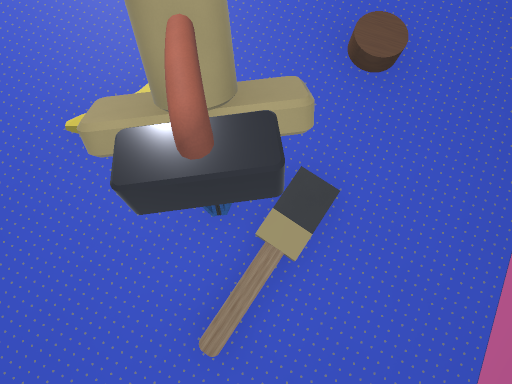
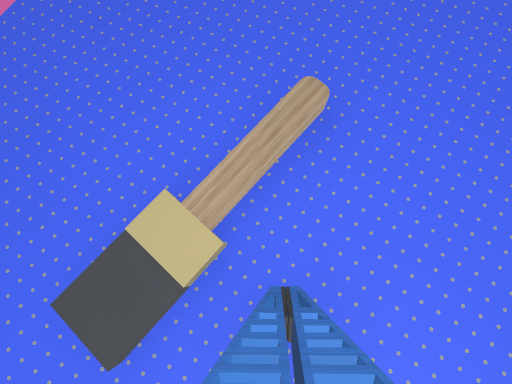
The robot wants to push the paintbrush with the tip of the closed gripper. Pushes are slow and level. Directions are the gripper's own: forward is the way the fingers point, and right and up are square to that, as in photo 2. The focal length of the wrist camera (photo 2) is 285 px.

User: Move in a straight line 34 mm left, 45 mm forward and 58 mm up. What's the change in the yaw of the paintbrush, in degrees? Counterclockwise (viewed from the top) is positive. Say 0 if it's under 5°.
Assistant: 20

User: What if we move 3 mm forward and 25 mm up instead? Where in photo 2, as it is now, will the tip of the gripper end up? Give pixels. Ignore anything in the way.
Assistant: (285, 247)
